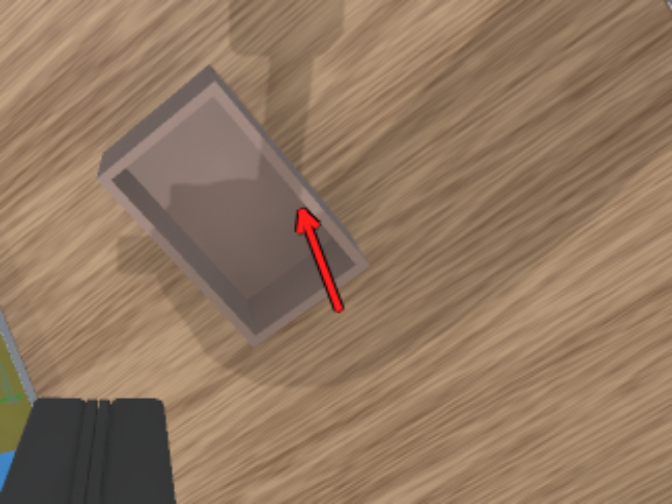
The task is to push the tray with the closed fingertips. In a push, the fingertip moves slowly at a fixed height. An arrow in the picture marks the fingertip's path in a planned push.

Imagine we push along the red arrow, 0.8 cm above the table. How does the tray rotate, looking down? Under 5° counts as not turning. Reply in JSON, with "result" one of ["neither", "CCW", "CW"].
{"result": "CCW"}
